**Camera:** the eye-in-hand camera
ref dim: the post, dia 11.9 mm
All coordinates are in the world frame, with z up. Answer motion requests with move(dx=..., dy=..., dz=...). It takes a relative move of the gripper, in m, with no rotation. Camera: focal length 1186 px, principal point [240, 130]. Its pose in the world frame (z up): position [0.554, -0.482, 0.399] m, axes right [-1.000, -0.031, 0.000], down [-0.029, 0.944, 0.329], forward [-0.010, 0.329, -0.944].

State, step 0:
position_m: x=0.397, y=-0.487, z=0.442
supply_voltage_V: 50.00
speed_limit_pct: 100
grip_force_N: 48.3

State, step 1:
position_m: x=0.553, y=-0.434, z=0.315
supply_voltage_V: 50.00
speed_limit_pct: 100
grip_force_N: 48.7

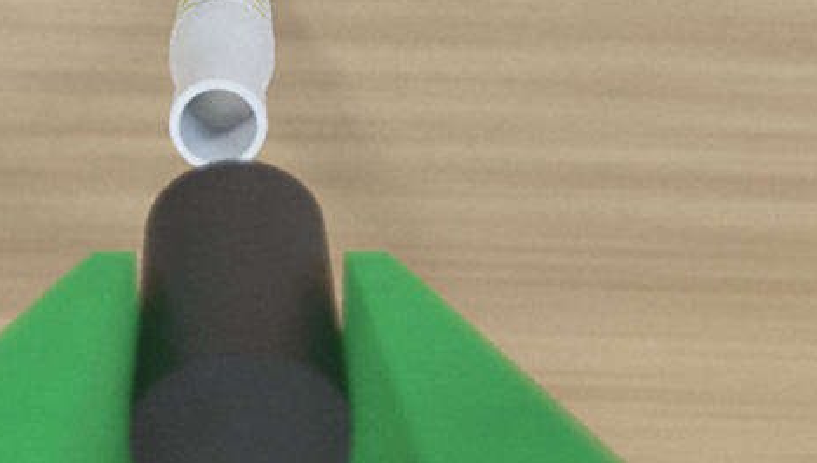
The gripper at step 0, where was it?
x=0.397, y=-0.487, z=0.442
